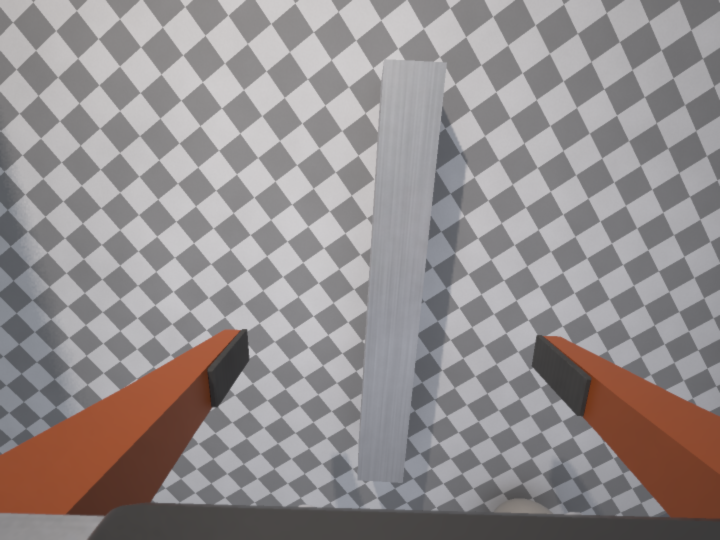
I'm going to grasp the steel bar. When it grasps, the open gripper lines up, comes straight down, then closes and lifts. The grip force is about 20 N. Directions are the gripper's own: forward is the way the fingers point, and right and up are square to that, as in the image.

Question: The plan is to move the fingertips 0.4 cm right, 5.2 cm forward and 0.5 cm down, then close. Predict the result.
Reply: It's held firmly, and lifts cleanly.

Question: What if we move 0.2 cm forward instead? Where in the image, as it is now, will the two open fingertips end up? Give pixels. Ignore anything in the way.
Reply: (250, 342) and (530, 348)

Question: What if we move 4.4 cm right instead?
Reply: (364, 346) and (651, 353)

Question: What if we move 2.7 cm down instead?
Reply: (253, 405) and (523, 412)

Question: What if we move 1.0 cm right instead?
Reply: (276, 345) and (561, 351)
